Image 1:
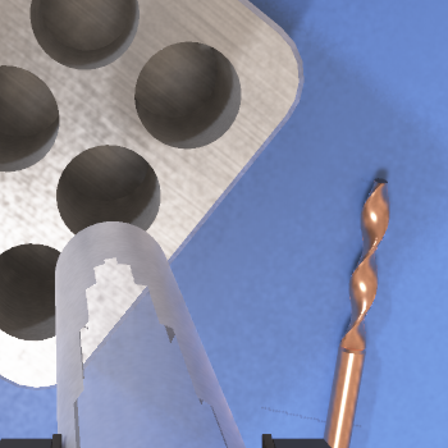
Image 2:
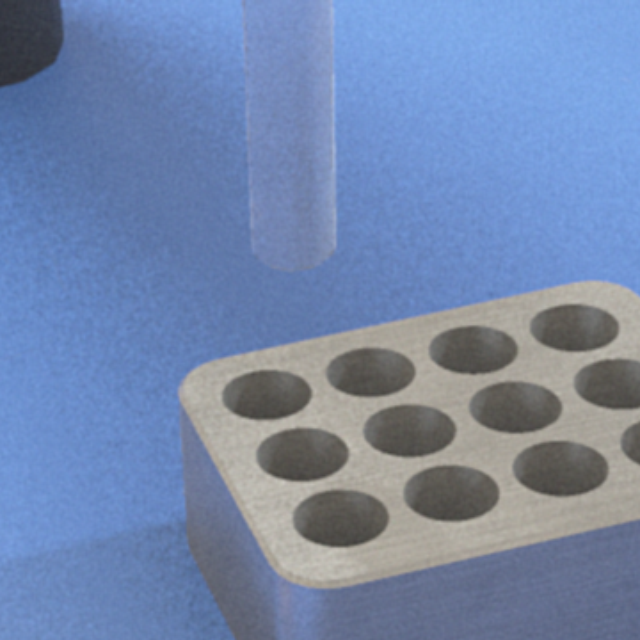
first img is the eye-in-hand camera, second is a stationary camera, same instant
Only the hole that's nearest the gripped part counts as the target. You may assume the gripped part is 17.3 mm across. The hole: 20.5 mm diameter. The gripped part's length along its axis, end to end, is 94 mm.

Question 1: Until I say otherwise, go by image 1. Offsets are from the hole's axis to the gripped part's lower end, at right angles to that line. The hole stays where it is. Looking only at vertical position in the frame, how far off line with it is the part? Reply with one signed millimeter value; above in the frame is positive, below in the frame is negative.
-0.9 mm
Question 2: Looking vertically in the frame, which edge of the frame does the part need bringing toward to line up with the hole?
The top edge
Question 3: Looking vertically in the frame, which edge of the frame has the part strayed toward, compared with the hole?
The bottom edge
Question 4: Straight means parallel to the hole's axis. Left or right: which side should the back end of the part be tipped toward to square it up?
Left
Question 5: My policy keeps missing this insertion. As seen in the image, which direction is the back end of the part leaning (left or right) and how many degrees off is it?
Right, 2 degrees
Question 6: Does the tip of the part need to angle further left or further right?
Further right
